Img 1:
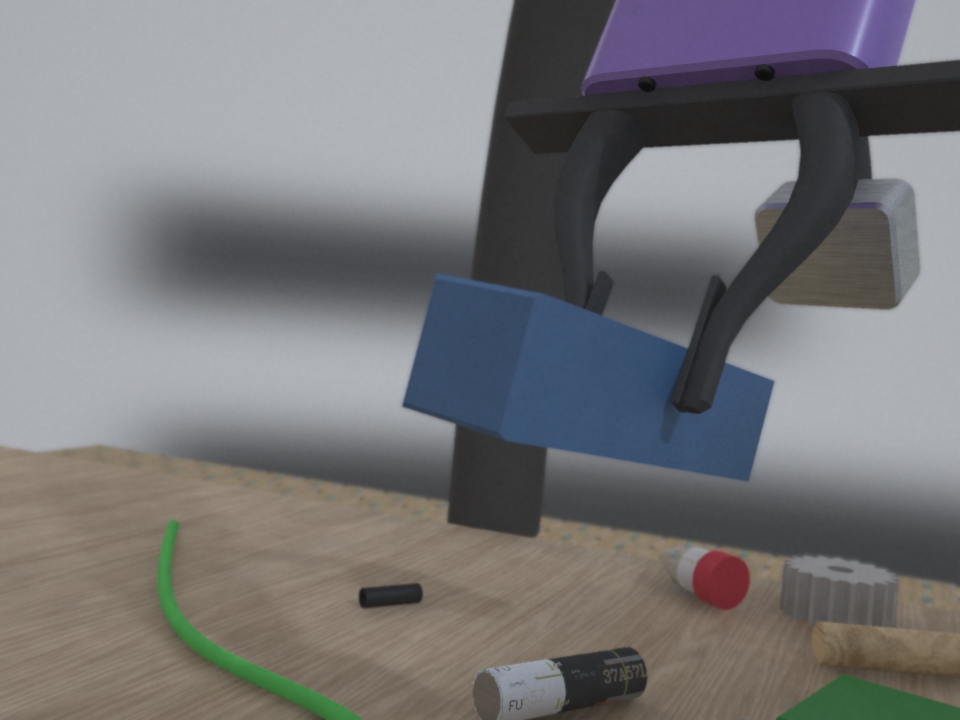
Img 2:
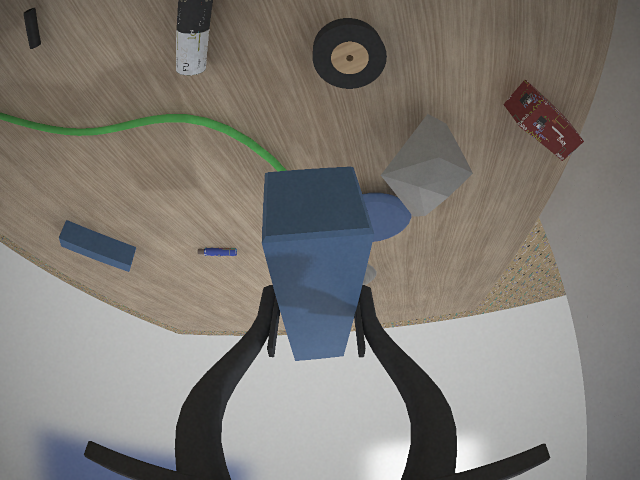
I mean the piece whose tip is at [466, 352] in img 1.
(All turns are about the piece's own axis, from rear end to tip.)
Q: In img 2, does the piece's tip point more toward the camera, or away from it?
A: Away

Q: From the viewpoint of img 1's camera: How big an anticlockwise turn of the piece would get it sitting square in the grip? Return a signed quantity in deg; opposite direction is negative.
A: 6

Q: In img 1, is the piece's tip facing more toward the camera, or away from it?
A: Toward

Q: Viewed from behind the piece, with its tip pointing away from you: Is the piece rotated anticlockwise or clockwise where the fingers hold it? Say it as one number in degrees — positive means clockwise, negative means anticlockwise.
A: -6
